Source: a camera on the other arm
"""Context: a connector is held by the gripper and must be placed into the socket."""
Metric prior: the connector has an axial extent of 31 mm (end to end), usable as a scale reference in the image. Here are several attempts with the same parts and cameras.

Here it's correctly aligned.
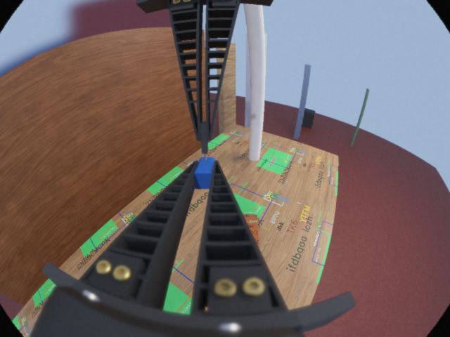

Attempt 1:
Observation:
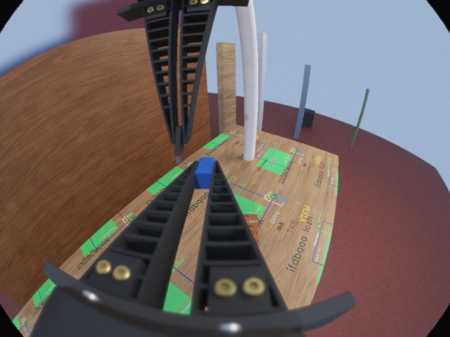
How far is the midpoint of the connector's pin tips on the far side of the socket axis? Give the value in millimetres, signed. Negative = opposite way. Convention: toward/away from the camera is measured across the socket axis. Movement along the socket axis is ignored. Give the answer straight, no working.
+6.7
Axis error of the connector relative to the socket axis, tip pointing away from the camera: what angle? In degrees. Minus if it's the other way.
+2
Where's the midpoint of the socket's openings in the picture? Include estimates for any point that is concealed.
[205, 163]
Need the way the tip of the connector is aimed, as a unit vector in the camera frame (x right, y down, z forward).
[-0.16, 0.90, 0.41]

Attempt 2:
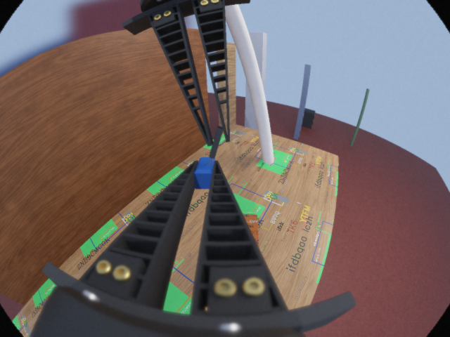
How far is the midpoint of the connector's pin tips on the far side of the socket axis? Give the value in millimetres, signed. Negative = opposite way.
-1.9
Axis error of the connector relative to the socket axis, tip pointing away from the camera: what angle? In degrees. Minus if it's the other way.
+8
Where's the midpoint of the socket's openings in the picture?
[205, 163]
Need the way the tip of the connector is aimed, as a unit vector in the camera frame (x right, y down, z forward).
[-0.28, 0.83, 0.48]

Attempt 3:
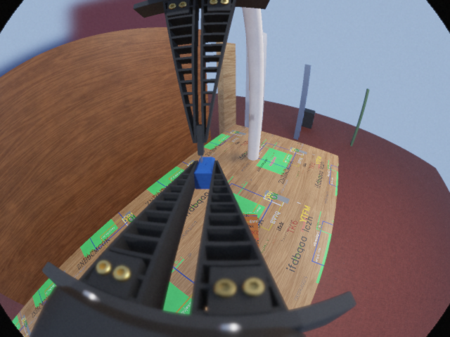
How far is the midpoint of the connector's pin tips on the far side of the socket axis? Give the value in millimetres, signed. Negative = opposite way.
+4.0
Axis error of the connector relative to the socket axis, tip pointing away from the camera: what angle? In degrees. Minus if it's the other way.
0
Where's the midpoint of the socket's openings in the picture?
[205, 163]
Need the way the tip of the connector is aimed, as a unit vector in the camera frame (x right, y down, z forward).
[0.00, 0.91, 0.41]
